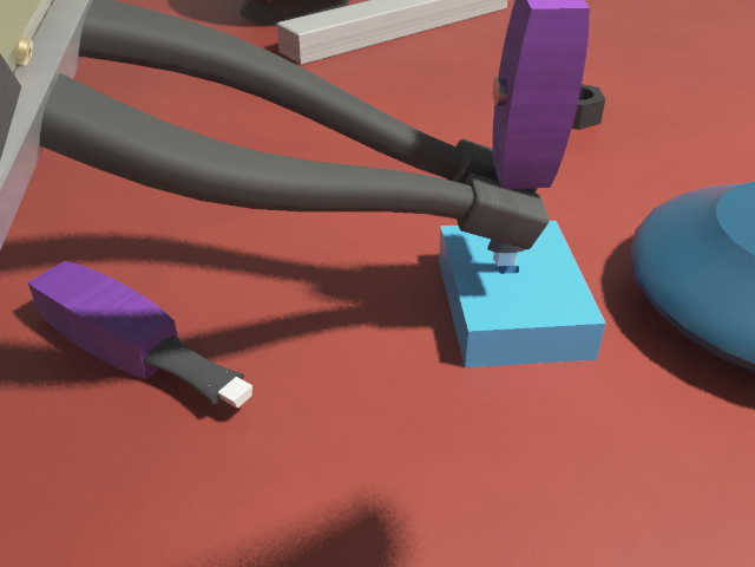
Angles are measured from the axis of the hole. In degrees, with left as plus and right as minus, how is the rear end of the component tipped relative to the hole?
-2°

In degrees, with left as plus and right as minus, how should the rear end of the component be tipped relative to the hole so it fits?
+2°

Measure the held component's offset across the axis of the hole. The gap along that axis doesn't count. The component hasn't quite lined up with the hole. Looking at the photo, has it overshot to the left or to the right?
It has overshot to the left.

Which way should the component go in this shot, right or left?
It should go right.

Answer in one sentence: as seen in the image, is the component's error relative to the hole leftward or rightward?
Its error is leftward.

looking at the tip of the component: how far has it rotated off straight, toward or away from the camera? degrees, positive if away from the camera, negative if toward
+5°

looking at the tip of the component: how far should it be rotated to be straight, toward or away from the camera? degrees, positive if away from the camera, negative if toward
-5°
